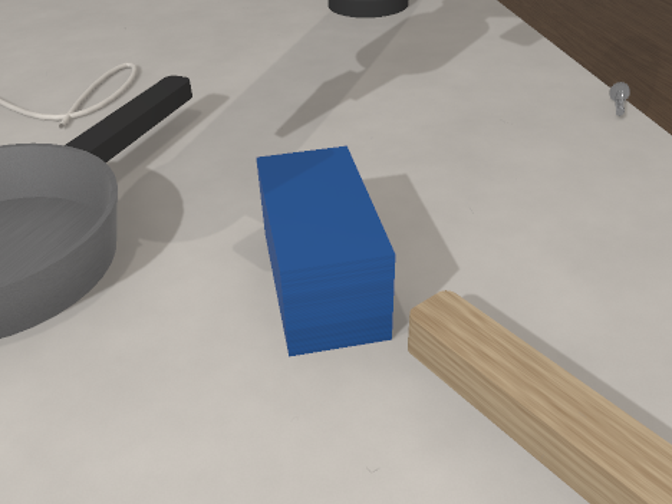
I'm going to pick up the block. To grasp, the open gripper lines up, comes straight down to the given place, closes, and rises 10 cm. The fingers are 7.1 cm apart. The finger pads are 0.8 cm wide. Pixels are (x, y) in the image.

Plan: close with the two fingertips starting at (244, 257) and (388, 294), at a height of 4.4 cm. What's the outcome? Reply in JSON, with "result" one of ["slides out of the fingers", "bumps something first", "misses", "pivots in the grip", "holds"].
{"result": "slides out of the fingers"}
